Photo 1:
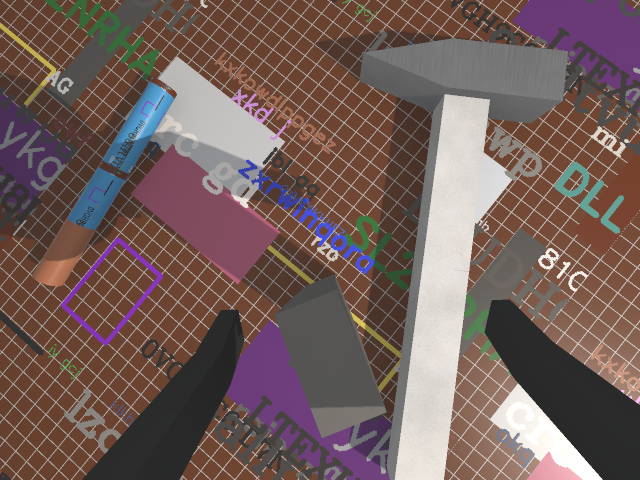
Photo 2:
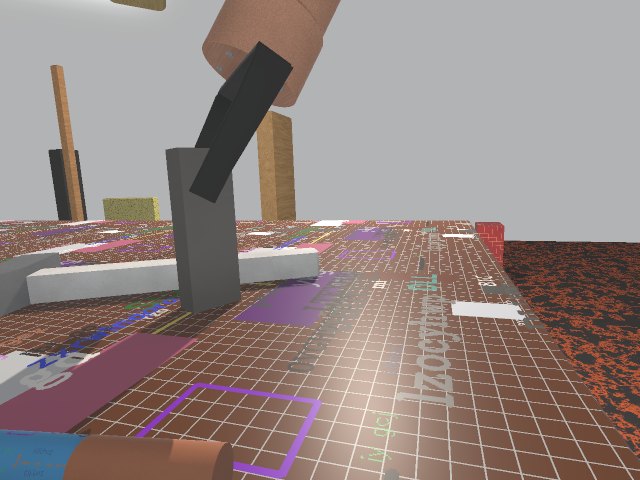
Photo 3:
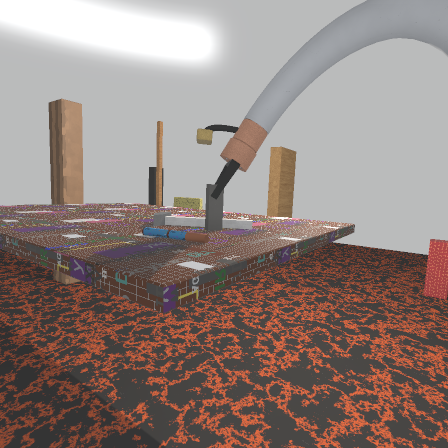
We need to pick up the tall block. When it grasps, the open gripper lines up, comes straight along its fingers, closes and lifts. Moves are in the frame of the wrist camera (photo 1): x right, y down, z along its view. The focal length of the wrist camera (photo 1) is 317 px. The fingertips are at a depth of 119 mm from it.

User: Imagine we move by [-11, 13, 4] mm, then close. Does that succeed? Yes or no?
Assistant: Yes
